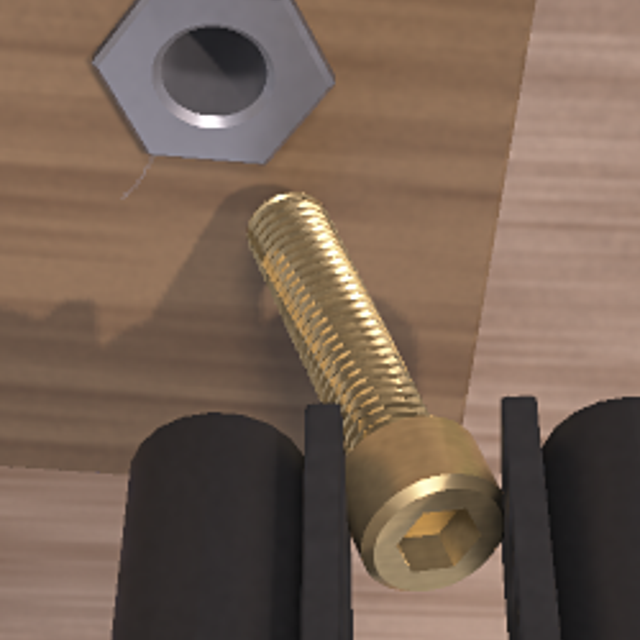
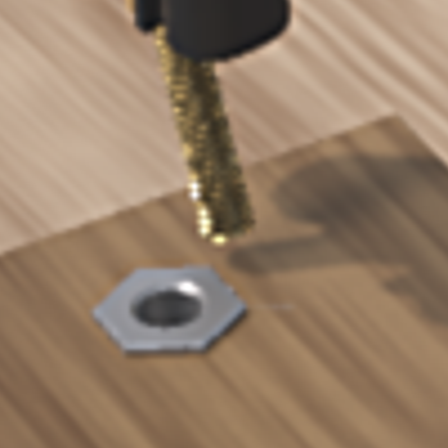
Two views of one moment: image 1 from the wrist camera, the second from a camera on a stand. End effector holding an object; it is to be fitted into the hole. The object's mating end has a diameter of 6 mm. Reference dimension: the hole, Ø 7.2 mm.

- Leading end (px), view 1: [286, 224]
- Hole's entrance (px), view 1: [213, 77]
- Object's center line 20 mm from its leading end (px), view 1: [373, 406]
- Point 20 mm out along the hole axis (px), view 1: [198, 255]
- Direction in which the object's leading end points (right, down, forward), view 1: [-0.30, -0.57, 0.76]
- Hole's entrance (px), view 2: [168, 305]
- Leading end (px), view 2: [229, 231]
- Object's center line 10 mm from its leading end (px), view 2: [207, 144]
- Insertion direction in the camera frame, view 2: [0.09, 0.90, 0.43]
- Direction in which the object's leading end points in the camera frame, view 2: [0.24, 0.96, 0.18]
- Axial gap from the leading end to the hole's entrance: 2.0 mm
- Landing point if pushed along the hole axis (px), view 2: [231, 246]
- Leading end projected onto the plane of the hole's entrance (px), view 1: [286, 208]

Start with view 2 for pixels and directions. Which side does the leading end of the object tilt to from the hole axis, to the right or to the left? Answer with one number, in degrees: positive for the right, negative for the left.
8

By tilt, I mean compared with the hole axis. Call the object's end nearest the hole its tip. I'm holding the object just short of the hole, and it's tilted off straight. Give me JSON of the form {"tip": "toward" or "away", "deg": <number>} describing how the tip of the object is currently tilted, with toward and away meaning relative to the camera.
{"tip": "toward", "deg": 15}

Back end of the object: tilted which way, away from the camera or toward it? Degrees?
Away from the camera, 15°

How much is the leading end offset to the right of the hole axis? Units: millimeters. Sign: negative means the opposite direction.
7.3

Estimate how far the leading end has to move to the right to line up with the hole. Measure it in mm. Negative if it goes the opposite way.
-7.3

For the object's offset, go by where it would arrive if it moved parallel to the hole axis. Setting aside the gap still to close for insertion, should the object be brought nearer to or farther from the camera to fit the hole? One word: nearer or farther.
nearer

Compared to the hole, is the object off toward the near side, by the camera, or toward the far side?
Toward the far side, 9.5 mm.
